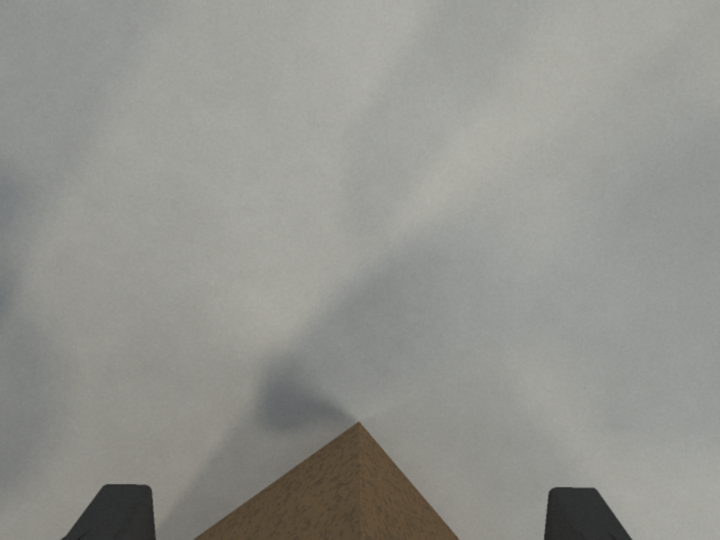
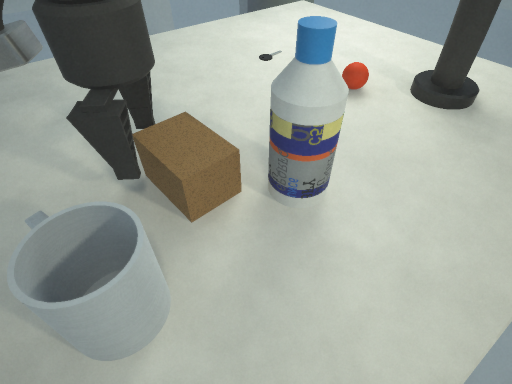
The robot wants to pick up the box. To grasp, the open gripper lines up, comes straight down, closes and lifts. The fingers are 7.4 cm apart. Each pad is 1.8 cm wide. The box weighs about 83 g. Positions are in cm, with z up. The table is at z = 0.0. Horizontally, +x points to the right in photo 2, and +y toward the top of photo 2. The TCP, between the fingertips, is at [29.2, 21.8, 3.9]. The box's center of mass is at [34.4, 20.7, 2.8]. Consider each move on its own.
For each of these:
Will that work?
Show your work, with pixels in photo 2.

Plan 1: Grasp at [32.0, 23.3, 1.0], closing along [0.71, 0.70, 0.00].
Open fingertips: [144, 176] and [199, 147]
Their height above the table: 1.0 cm
Way in: clear.
The fingers overlap it by 4.6 cm from their tips.
Width at the pads: 6.4 cm
Once gripped, the pads press on it head-on.
Weight: about 83 g
Center of mass: [188, 163], 3.6 cm horizontally from the middle of where it's gripped
The pads can hold that.
Answer: Yes

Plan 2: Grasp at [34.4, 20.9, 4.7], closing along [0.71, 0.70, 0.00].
Open fingertips: [153, 165] and [214, 132]
Their height above the table: 4.7 cm
Way in: clear.
The fingers overlap it by 0.9 cm from their tips.
Width at the pads: 6.4 cm
Once gripped, the pads press on it head-on.
Weight: about 83 g
Center of mass: [188, 163], 0.2 cm horizontally from the middle of where it's gripped
The pads can hold that.
Answer: Yes

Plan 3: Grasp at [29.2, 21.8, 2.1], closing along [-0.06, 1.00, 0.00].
Open fingertips: [149, 142] and [135, 186]
Their height above the table: 2.1 cm
Way in: clear.
The fingers overlap it by 3.6 cm from their tips.
They meet a corner or a slope.
That's too steep for friction to hold.
Answer: No

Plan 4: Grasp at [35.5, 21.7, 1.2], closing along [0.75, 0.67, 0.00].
Open fingertips: [172, 184] and [228, 154]
Their height above the table: 1.2 cm
Way in: a finger hits the box at [150, 150].
Answer: No

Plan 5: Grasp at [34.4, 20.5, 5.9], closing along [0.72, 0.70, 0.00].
Open fingertips: [148, 157] and [212, 125]
Their height above the table: 5.9 cm
Way in: clear.
Between the pads: nothing. They close 0.3 cm short of it.
Answer: No
